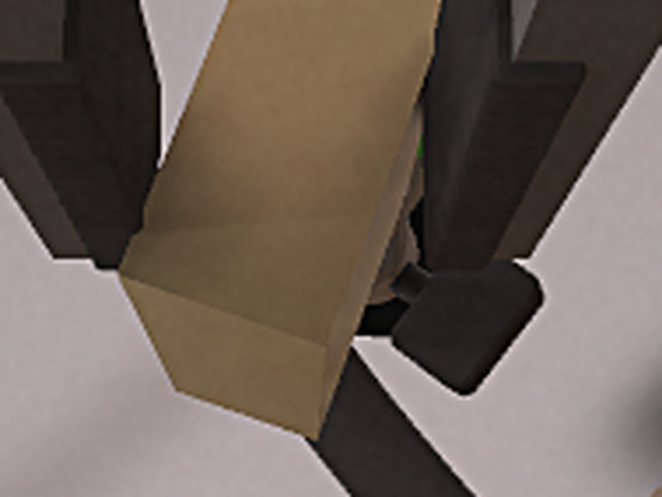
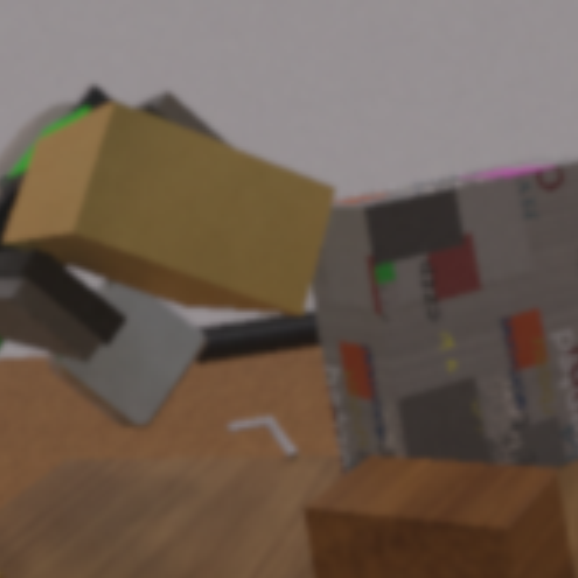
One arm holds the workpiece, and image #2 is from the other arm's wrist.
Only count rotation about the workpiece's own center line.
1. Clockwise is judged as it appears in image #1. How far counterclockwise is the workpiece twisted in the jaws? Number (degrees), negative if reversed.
-20
